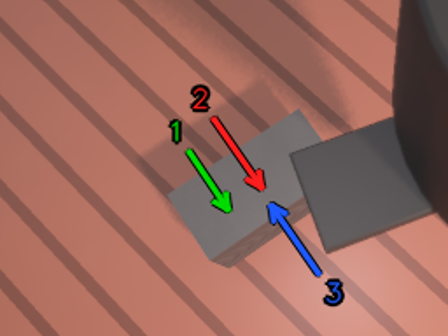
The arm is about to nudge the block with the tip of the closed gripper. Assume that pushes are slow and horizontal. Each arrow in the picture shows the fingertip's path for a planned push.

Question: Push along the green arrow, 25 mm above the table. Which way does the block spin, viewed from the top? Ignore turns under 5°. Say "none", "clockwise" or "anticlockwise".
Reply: anticlockwise
